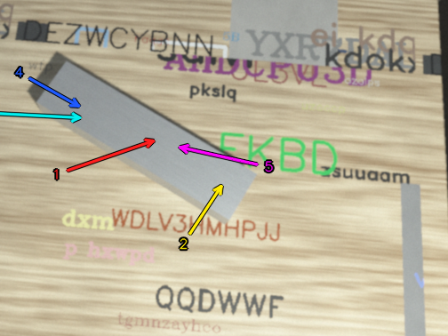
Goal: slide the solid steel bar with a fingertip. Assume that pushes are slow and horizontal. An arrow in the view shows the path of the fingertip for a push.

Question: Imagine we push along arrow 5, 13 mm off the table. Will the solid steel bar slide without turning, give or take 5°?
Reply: No
